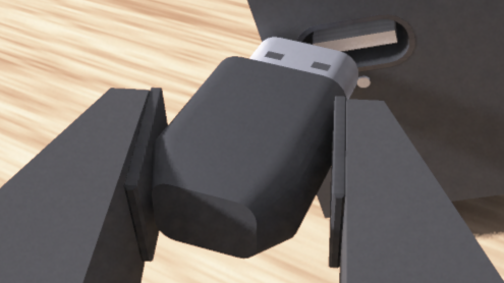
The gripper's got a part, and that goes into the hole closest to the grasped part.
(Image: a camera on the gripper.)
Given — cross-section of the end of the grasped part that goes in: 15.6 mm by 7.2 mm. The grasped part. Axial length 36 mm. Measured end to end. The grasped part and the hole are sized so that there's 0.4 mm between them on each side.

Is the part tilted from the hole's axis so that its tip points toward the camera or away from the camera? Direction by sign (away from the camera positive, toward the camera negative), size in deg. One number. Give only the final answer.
7

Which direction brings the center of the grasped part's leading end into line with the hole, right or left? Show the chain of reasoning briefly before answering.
Tip at [308, 64], hole at [354, 46]
Gap along the axis ≈ 2.4 mm
Pushed straight in, it lands at [309, 54]
Its miss has a component of 45.4 px left
Scale that way ≈ 6.67 px/mm
Offset = 45.4 / 6.67 = 6.8 mm
Answer: Right

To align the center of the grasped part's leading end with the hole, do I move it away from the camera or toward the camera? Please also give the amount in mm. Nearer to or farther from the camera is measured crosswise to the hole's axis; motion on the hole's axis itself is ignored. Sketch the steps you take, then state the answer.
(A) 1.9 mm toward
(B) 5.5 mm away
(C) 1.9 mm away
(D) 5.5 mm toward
Tip at [308, 64], hole at [354, 46]
Gap along the axis ≈ 2.4 mm
Pushed straight in, it lands at [309, 54]
Its miss has a component of 10.2 px away from the camera
Scale that way ≈ 5.41 px/mm
Offset = 10.2 / 5.41 = 1.9 mm
Answer: A

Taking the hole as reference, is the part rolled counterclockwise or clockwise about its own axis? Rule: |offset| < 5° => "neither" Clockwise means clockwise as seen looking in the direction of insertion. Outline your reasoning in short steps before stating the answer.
Across its tip, its midline runs from [259, 53] to [358, 76]
Matched to the hole, that would run from [261, 65] to [358, 64]
So it's rolled about 15° clockwise
Answer: Clockwise

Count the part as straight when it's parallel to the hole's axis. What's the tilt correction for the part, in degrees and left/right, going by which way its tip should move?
17° left

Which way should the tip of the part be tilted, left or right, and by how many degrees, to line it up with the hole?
Left, 17 degrees

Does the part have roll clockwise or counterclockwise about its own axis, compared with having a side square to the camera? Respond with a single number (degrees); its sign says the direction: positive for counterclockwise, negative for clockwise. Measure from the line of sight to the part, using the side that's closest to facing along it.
26
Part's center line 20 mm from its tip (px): [258, 140]
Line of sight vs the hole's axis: 37°
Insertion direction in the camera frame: [-0.01, -0.74, 0.67]
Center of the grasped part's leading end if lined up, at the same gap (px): [354, 56]
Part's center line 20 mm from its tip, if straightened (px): [302, 159]
